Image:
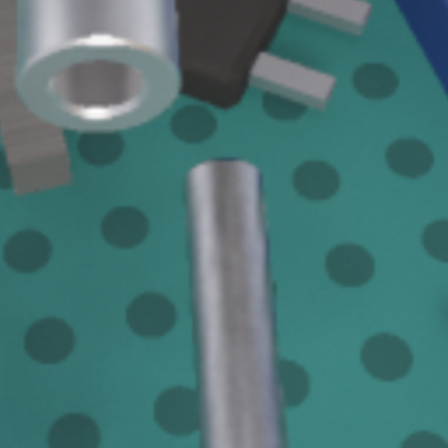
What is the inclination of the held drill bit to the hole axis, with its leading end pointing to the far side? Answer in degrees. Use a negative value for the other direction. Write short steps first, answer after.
Leading end at [222, 173]
20 mm back along its center line: [237, 368]
If it were straight, that would be at [237, 368]
The difference has a component of 0.0 px to the near side
At about 4.25 px/mm, that's 0.0 / 4.25 = 0.0 mm
Its tail end leans asin(0.0 / 20) = 0° that way
Final answer: 0
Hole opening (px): [98, 89]
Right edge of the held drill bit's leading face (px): [253, 172]
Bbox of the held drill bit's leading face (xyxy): [190, 157, 253, 189]
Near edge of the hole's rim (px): [95, 64]
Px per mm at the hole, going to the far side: 5.6
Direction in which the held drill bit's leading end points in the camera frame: [-0.03, -0.86, 0.50]
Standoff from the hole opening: 10.6 mm
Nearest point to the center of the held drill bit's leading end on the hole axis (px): [100, 180]
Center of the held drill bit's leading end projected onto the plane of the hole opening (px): [214, 83]
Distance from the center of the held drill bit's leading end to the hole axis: 11.7 mm
